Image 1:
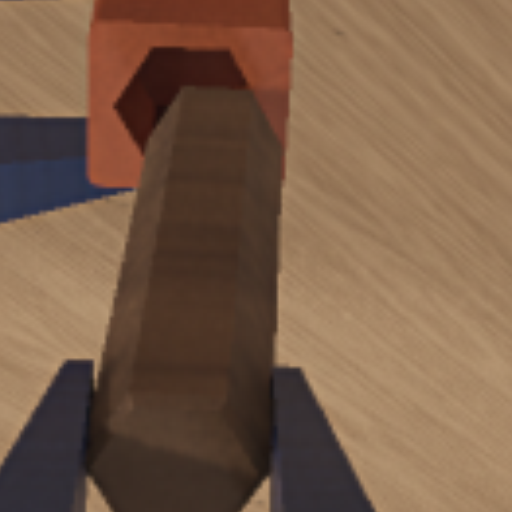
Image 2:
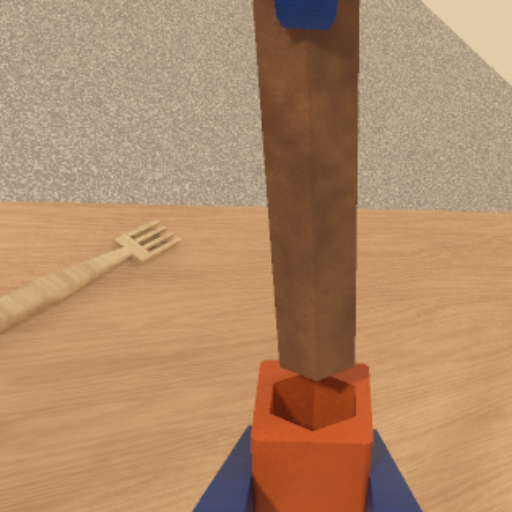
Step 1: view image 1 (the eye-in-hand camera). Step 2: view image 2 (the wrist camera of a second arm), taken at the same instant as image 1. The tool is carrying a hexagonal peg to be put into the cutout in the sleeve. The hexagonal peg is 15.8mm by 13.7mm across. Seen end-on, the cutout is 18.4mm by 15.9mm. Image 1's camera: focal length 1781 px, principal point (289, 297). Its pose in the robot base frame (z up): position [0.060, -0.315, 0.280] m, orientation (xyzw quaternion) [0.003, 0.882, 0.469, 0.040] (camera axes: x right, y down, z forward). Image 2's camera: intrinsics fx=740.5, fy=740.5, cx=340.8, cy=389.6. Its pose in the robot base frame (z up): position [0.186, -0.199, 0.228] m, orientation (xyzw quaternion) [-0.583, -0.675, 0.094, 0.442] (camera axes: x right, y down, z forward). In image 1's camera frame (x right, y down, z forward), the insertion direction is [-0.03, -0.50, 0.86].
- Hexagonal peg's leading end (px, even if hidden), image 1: (215, 140)
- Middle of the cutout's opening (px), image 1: (188, 109)
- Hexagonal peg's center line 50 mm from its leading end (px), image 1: (190, 342)
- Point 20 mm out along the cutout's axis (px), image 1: (186, 182)
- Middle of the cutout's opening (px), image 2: (313, 399)
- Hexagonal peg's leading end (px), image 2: (317, 357)
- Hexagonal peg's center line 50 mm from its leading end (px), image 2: (309, 80)
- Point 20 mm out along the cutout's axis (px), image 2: (316, 308)
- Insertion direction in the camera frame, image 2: [-0.05, 0.79, 0.62]
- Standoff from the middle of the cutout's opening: 7.5 mm
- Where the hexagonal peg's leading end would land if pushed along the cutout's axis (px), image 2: (316, 388)
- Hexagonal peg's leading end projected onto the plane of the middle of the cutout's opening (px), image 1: (215, 114)

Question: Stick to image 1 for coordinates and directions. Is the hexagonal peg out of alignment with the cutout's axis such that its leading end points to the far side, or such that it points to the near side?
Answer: Far side

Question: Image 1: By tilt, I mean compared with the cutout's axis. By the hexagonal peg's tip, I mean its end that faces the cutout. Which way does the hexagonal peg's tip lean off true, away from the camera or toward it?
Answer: Away

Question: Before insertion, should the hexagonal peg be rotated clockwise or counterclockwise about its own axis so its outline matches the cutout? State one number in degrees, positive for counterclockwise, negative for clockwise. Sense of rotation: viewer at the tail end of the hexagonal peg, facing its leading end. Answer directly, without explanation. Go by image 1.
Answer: 0

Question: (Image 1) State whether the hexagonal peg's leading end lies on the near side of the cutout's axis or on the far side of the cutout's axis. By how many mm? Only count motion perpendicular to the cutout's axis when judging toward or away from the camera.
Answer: Far side, 0.6 mm

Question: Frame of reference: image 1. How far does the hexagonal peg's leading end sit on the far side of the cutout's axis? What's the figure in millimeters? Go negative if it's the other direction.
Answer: 0.6

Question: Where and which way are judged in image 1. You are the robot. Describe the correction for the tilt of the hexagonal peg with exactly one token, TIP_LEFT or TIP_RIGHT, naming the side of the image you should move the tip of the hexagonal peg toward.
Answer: TIP_LEFT

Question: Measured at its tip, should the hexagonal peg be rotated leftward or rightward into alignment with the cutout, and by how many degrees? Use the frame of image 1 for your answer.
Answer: Leftward, 3°
